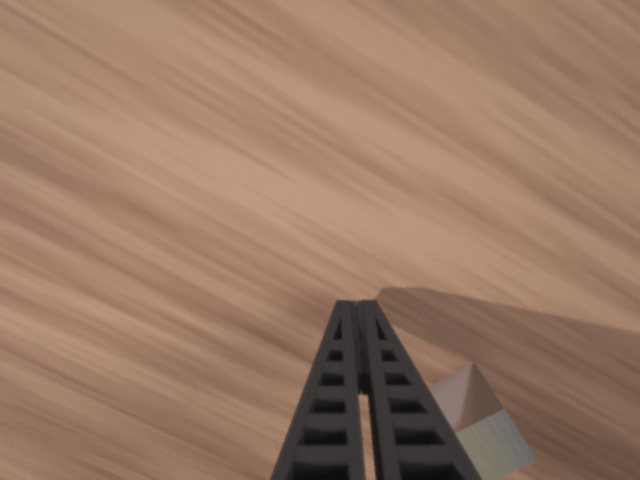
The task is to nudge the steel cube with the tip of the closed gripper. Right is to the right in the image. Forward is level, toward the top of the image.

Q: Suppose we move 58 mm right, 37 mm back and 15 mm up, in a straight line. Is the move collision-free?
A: No
